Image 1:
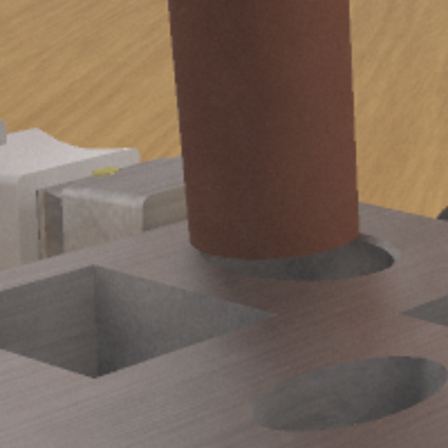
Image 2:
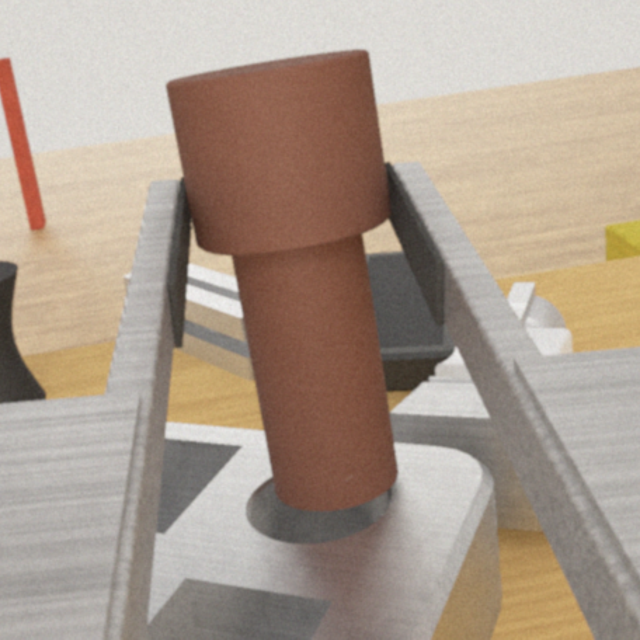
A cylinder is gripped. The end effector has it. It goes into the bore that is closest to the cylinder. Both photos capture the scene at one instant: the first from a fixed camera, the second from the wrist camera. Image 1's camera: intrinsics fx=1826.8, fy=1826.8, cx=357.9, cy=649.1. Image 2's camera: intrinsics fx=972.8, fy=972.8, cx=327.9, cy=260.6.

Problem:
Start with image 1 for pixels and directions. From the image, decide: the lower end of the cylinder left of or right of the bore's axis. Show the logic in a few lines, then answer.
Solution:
Tip at [274, 234], bore at [300, 252]
Gap along the axis ≈ 1.0 mm
Pushed straight in, it lands at [274, 242]
Its miss has a component of 25.9 px left
Scale that way ≈ 7.69 px/mm
Offset = 25.9 / 7.69 = 3.4 mm
So: left

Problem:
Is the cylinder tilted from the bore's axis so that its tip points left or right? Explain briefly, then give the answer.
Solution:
Tip at [274, 234]
20 mm back along its center line: [263, 77]
If it were straight, that would be at [276, 77]
The difference has a component of 12.2 px left
At about 7.96 px/mm, that's 12.2 / 7.96 = 1.5 mm
Its back end leans asin(1.5 / 20) = 4° that way, so its tip points right
So: right

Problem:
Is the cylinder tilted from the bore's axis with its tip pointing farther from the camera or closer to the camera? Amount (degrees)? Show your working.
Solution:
If it were straight, the cylinder would be seen about 75° from end-on
It's seen about 74° from end-on
Its back end leans 75 - 74 = 1° closer to the camera, so its tip points farther from the camera
So: farther, 1°

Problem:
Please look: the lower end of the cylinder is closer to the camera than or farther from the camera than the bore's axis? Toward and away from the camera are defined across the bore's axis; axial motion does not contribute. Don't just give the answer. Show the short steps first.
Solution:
Image 1: tip at [274, 234], bore at [300, 252]
Image 2: tip at [336, 478], bore at [318, 499]
Let g be the gap along the axis, d the offset away from image 1's camera, and s the offset to the right in image 1
s ≈ -3.4 mm
In image 1 it looks 2.2 mm out along the axis: 0.96 g + 0.27 d = 2.2
In image 2 it looks 3.7 mm across the axis (right is positive): 0.98 d + 0.22 s = 3.7
Solving: g = 1.0 mm, d = 4.5 mm
So: farther
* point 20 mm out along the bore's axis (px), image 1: [302, 93]
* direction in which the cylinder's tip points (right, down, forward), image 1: [0.05, 0.88, 0.48]
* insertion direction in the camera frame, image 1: [-0.03, 0.89, 0.46]
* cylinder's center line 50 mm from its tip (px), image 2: [290, 207]
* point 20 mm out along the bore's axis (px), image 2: [303, 397]
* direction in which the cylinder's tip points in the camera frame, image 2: [0.15, 0.96, 0.25]
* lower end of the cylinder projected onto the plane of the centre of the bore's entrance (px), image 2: [337, 483]
